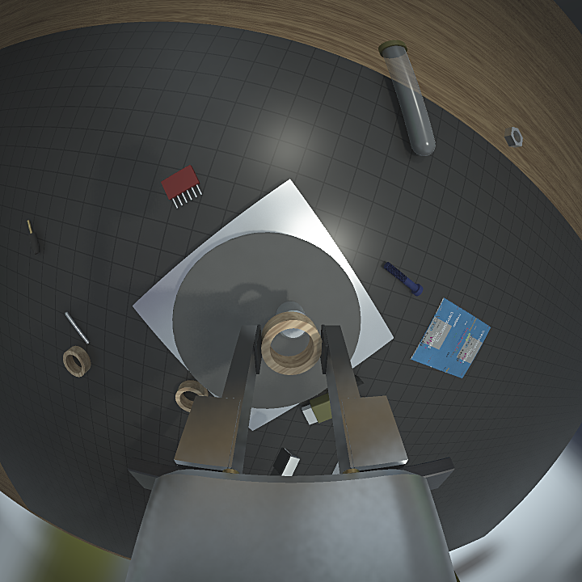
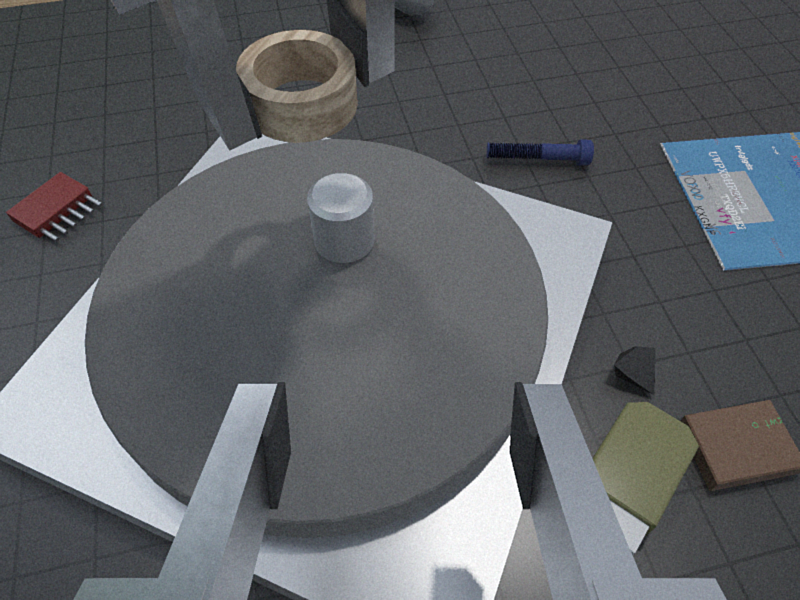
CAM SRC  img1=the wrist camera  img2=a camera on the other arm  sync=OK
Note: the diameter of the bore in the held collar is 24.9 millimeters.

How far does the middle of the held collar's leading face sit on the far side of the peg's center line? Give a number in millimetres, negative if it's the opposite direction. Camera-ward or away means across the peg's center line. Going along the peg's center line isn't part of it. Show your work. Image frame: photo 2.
Photo 2: leading end at [301, 105], peg at [339, 192]
Photo 1: leading end at [289, 338], peg at [293, 325]
Let g be the gap along the axis, d the offset away from photo 2's camera, and s the offset to the right in photo 2
s ≈ -8.7 mm
In photo 2 it looks 27.6 mm out along the axis: 0.7 g + 0.71 d + 0.02 s = 27.6
In photo 1 it looks 6.4 mm out along the axis: 0.38 g - 0.72 d + 0.58 s = 6.4
Solving: g = 36.3 mm, d = 3.3 mm
Final answer: 3.3

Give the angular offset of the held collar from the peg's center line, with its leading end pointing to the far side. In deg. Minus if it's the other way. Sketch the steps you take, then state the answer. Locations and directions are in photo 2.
Leading end at [301, 105]
10 mm back along its center line: [297, 78]
If it were straight, that would be at [297, 78]
The difference has a component of 0.0 px to the far side
At about 2.09 px/mm, that's 0.0 / 2.09 = 0.0 mm
Its back end leans asin(0.0 / 10) = 0° that way
Final answer: 0

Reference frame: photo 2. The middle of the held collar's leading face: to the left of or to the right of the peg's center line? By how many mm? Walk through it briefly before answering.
Leading end at [301, 105], peg at [339, 192]
Gap along the axis ≈ 36.2 mm
Pushed straight on, it lands at [314, 188]
Its miss has a component of 24.7 px left
Scale that way ≈ 2.83 px/mm
Offset = 24.7 / 2.83 = 8.7 mm
Final answer: 8.7 mm left

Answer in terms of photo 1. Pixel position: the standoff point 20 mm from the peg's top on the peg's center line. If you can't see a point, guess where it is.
[297, 336]

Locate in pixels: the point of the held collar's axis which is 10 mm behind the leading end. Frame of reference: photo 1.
[291, 345]

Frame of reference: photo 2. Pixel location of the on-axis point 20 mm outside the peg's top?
[335, 149]

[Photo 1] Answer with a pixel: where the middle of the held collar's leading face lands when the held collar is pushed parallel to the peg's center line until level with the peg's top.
[284, 318]
